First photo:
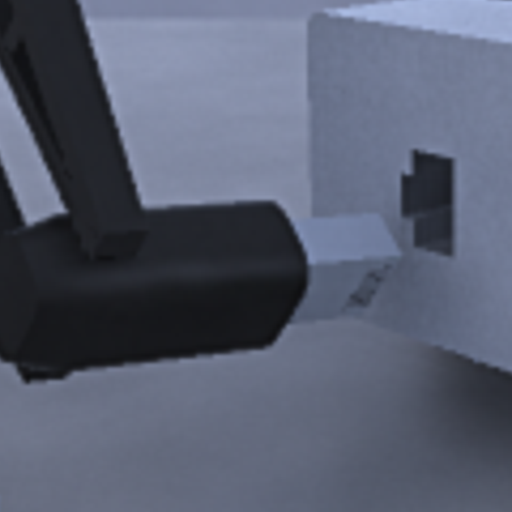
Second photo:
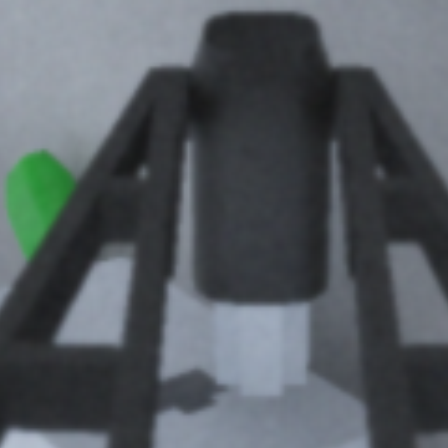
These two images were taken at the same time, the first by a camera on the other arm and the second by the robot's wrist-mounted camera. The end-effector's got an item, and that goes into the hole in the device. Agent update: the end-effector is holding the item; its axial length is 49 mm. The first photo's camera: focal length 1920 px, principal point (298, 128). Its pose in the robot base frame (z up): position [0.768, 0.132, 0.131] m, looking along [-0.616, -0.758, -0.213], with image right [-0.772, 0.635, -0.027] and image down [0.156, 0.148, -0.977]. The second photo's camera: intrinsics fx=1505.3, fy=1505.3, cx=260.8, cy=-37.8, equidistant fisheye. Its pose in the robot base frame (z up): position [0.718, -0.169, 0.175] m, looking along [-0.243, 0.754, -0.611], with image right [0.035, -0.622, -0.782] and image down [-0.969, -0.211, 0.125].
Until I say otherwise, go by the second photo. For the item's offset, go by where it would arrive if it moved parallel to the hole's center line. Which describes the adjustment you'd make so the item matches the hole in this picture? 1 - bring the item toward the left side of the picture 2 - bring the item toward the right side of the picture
1

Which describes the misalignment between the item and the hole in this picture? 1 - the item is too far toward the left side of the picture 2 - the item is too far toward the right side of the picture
2

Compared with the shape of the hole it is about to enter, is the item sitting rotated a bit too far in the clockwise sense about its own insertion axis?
Yes

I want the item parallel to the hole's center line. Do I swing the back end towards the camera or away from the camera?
away

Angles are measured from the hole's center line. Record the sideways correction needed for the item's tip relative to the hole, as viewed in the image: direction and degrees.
Left, 2°

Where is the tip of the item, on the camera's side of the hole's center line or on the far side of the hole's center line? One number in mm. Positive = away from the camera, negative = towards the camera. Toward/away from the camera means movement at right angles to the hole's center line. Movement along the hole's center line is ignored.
-0.5

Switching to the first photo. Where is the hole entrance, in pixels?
(433, 203)

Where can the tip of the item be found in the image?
(371, 264)

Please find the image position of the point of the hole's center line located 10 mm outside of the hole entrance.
(369, 218)

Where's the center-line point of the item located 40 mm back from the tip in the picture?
(79, 291)

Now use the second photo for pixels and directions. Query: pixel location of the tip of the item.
(261, 370)

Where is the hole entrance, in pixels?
(177, 390)

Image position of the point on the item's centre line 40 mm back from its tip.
(261, 98)

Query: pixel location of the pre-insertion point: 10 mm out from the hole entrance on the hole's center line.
(178, 324)

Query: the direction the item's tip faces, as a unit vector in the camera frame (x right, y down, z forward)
[0.00, 0.93, 0.37]

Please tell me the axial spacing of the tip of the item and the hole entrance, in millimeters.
3.7 mm

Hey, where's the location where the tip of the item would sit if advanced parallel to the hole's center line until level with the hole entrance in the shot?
(260, 395)

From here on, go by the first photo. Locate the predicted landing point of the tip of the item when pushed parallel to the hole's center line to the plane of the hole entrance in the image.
(394, 258)

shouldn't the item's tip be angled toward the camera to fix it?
no

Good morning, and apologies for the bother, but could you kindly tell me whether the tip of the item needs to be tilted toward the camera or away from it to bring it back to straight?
Away
